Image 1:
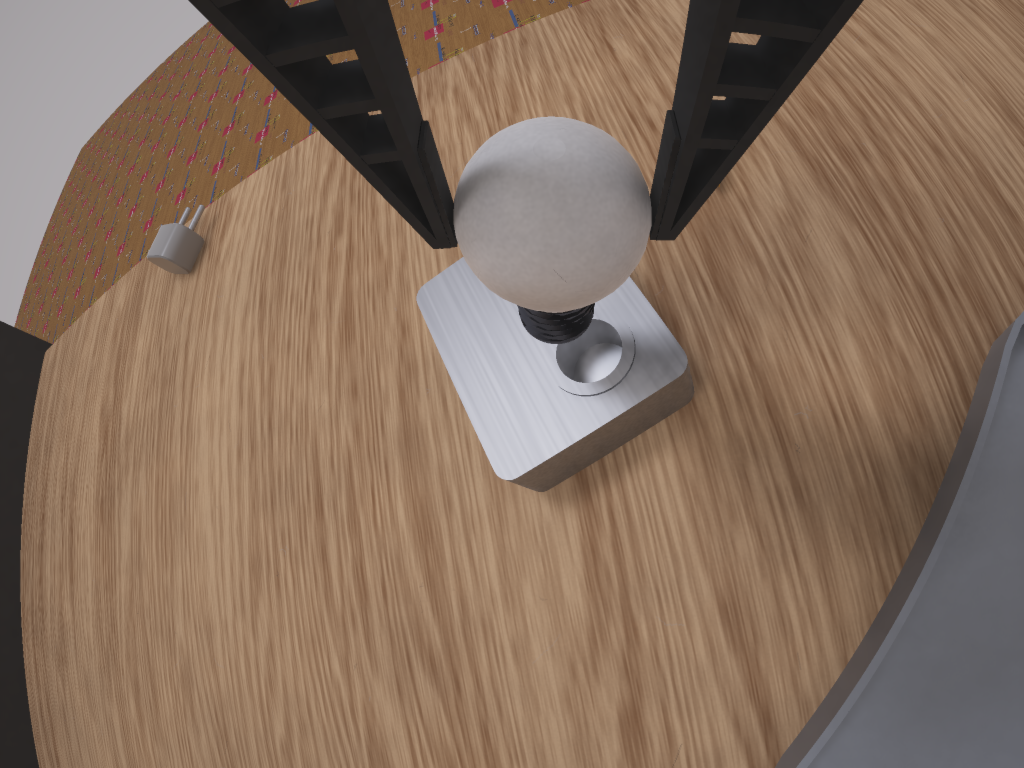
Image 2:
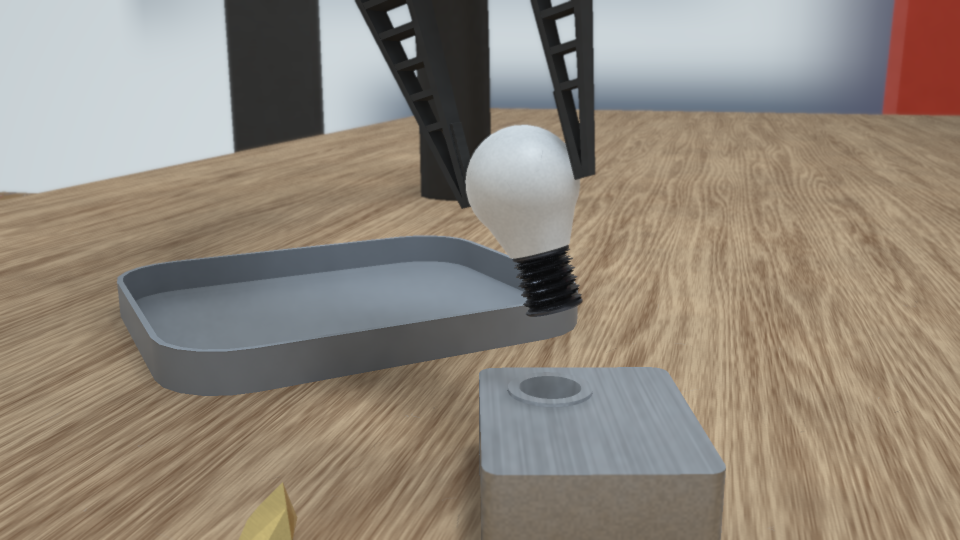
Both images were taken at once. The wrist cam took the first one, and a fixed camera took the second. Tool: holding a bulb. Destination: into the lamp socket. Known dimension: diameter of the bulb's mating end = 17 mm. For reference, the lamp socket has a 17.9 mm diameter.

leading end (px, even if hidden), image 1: [556, 310]
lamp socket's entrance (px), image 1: [588, 350]
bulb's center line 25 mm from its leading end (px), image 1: [554, 251]
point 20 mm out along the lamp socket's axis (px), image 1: [566, 318]
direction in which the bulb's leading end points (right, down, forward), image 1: [0.08, 0.30, 0.95]
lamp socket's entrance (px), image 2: [550, 387]
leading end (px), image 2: [554, 309]
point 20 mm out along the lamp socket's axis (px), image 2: [551, 320]
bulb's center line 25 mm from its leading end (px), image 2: [533, 223]
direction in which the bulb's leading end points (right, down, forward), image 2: [0.25, 0.96, 0.08]
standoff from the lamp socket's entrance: 23.6 mm
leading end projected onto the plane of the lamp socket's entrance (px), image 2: [553, 388]
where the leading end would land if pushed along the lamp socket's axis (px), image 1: [584, 349]
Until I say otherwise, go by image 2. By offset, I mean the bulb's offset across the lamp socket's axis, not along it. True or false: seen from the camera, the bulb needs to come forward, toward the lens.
False
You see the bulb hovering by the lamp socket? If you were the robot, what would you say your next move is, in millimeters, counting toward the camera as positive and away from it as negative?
-0.7 mm
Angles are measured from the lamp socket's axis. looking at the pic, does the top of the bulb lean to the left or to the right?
left
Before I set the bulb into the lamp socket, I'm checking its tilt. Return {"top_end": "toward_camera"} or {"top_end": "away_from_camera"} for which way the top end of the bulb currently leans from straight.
{"top_end": "away_from_camera"}
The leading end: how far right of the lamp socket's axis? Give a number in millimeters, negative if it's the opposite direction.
+0.9
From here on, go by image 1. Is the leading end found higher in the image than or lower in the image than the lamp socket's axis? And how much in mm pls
0.3 mm higher
